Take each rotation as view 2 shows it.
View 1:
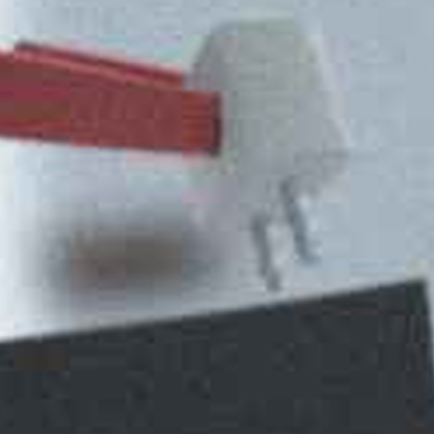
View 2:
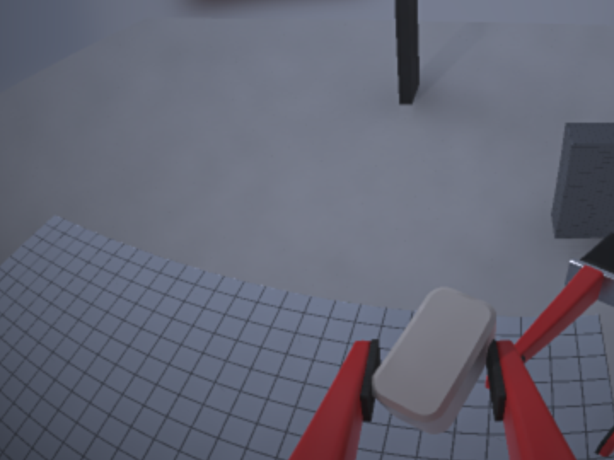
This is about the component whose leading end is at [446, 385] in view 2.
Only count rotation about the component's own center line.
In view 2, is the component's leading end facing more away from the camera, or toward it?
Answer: Away
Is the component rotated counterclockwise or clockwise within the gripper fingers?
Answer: Clockwise
